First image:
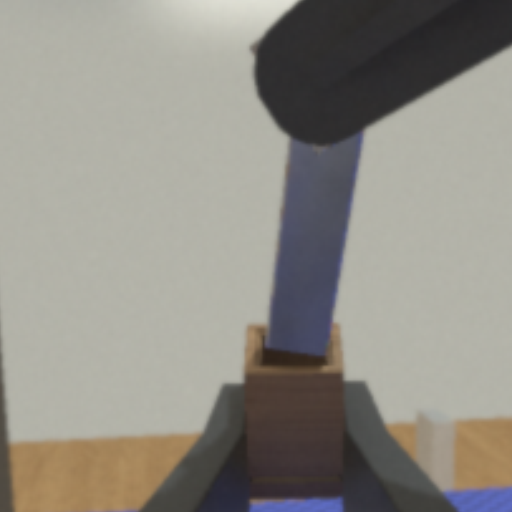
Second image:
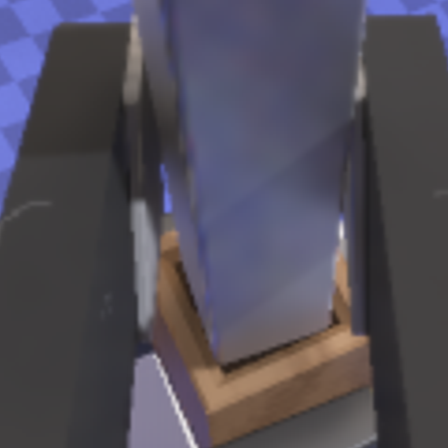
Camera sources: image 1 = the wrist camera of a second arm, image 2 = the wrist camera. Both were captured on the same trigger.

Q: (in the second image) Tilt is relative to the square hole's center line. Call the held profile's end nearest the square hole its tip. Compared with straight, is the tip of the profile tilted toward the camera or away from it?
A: The tip is tilted 8° away from the camera.

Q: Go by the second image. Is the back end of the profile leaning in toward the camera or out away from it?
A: toward

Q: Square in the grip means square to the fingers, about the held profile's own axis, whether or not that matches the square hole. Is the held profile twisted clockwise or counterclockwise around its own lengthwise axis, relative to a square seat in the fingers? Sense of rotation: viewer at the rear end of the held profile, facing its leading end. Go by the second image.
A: counterclockwise

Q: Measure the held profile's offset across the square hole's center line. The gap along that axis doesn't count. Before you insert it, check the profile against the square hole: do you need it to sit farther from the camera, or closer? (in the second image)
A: Farther

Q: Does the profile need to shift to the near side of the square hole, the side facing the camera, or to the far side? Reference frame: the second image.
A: far

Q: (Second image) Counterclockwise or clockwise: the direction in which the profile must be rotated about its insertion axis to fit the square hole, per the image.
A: counterclockwise
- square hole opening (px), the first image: (293, 346)
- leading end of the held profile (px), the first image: (298, 335)
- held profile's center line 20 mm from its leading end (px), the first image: (314, 222)
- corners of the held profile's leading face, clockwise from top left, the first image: (271, 315), (330, 323), (326, 356), (264, 347)
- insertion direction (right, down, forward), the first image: [0.02, 0.83, 0.56]
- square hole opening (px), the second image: (255, 289)
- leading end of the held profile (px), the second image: (255, 289)
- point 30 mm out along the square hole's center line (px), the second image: (246, 137)
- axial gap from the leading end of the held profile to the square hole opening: 2.2 mm
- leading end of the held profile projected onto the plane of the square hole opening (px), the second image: (255, 299)
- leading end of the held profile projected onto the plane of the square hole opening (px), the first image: (298, 347)

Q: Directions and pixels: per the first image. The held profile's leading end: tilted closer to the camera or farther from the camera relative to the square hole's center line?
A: farther

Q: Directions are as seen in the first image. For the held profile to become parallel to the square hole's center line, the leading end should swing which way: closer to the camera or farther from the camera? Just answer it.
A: closer

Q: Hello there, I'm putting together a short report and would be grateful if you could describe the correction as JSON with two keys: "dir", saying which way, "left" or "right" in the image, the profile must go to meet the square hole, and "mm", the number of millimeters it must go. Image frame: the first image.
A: {"dir": "left", "mm": 0.8}

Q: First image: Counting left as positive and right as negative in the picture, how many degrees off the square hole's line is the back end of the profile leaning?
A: -8°

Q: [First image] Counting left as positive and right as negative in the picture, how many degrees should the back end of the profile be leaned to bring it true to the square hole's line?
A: 8°
